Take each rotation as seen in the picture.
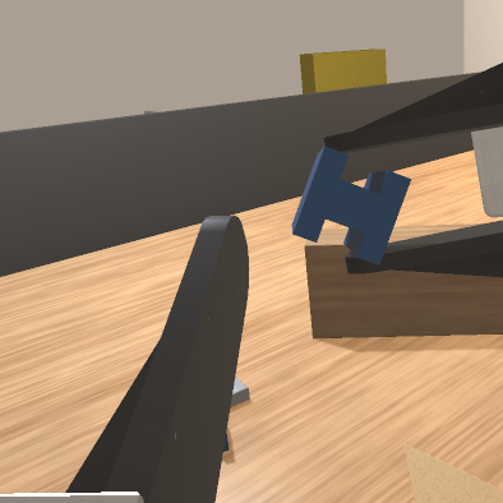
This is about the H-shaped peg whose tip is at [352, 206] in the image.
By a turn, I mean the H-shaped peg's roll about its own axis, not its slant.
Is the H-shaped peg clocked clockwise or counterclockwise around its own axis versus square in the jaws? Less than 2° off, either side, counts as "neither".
Clockwise

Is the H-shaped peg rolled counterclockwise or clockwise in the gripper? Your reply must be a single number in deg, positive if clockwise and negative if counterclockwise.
+30
